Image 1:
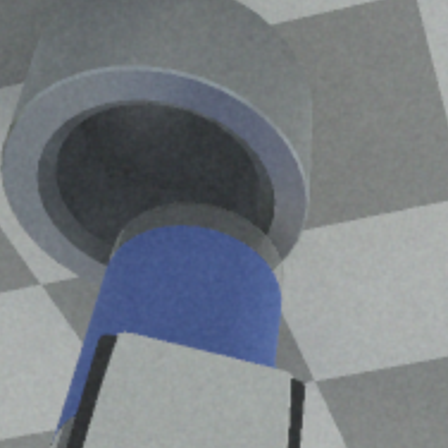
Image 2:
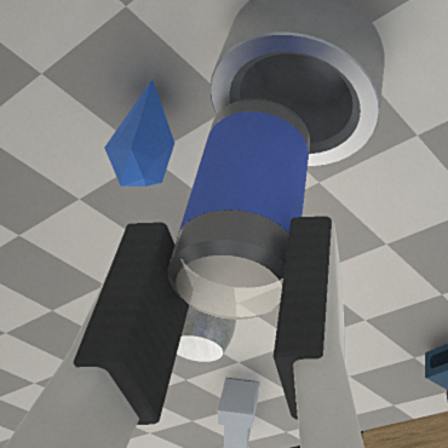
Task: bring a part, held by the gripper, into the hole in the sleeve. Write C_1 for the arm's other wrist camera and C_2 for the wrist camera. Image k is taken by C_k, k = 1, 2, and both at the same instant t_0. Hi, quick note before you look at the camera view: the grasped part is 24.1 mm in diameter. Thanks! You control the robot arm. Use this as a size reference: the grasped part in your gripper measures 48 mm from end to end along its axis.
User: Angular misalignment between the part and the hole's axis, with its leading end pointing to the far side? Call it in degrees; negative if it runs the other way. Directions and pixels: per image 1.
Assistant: 4

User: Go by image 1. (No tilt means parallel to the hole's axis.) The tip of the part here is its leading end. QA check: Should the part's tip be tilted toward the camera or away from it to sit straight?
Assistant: The tip should be tilted 4° toward the camera.

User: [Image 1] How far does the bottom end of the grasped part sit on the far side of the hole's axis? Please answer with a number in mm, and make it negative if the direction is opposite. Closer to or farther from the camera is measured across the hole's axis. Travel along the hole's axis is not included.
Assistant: 9.9

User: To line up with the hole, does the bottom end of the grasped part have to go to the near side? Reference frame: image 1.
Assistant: Yes

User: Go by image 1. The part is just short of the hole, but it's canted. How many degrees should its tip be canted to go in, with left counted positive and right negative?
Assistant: +3°

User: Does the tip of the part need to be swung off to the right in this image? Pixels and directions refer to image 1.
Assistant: No.
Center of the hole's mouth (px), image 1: [158, 197]
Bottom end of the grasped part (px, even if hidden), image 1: [200, 263]
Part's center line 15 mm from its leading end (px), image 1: [185, 335]
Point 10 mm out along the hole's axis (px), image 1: [149, 248]
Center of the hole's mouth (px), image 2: [295, 106]
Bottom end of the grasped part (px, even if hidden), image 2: [261, 133]
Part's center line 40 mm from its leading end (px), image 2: [236, 258]
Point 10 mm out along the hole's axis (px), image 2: [288, 134]
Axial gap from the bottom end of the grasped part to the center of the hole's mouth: 1.1 mm
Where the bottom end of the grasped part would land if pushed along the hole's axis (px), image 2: [262, 131]
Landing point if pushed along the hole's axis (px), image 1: [201, 258]

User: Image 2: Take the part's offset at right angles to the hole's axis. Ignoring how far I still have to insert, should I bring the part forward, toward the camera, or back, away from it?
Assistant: I should bring it forward.

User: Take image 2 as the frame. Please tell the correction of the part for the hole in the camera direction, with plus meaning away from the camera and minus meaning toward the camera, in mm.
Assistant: -10.5 mm

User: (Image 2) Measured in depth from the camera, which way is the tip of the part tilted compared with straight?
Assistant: Away from the camera

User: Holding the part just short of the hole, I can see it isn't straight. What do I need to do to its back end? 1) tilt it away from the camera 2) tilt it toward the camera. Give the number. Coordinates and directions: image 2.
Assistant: 1
